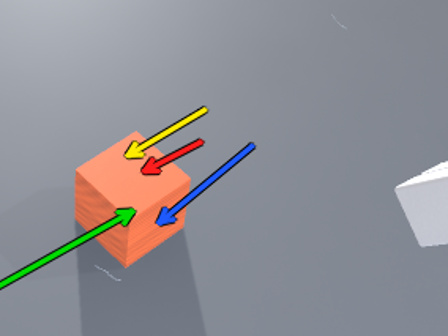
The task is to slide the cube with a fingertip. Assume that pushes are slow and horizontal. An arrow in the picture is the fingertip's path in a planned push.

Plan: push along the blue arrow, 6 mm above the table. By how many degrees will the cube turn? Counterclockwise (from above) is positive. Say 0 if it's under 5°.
-39
